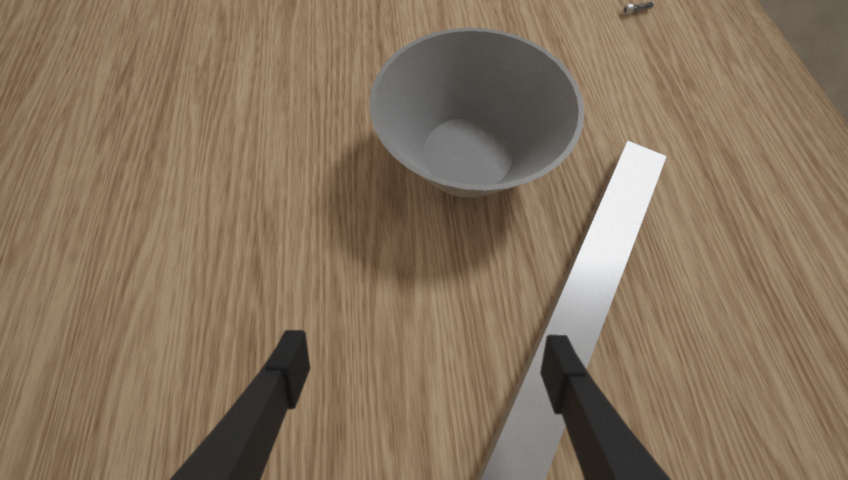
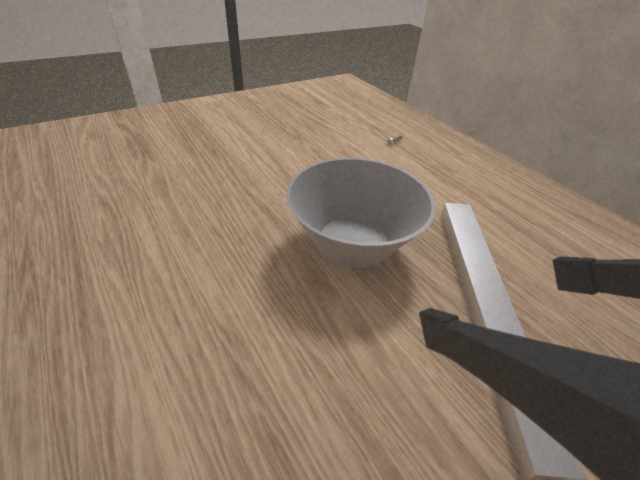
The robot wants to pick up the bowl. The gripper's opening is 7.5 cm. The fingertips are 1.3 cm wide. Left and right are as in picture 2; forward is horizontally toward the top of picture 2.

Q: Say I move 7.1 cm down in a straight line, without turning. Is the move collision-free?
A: Yes
